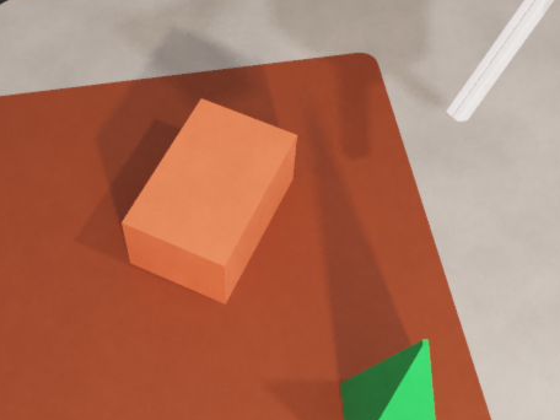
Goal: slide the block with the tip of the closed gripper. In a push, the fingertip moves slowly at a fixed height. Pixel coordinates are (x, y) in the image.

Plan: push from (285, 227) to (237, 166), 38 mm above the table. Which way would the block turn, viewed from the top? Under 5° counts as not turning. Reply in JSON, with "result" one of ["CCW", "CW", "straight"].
{"result": "CCW"}
